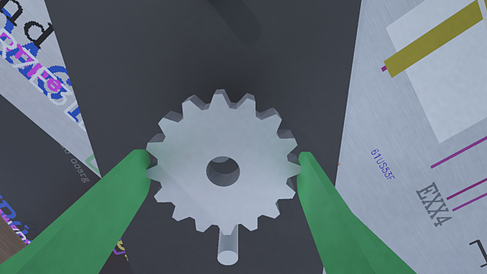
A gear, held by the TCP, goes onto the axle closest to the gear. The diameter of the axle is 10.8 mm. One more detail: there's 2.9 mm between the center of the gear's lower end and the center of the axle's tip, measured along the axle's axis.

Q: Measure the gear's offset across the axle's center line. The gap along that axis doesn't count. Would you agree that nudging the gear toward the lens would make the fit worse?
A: No
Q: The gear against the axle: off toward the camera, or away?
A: away
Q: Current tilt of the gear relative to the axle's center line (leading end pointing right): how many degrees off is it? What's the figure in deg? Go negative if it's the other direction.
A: 2
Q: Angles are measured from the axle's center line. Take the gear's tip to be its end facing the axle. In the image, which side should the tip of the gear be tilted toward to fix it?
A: Left
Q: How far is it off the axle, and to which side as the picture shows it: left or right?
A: 3.0 mm to the right
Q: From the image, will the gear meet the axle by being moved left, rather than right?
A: Yes
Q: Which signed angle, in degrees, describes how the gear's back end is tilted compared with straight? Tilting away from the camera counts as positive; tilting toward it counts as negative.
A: -5°
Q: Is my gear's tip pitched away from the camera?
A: Yes.
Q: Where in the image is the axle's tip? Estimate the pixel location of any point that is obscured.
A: (218, 151)
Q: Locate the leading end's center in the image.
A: (224, 160)
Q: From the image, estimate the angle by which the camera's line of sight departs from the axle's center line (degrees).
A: 29
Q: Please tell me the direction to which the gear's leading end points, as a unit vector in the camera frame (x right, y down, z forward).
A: [0.00, -0.34, 0.94]
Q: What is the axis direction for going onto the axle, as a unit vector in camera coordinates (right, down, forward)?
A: [-0.02, -0.42, 0.91]
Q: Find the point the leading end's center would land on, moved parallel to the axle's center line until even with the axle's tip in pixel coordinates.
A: (225, 156)
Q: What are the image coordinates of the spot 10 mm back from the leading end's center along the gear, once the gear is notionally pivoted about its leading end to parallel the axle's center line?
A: (223, 173)
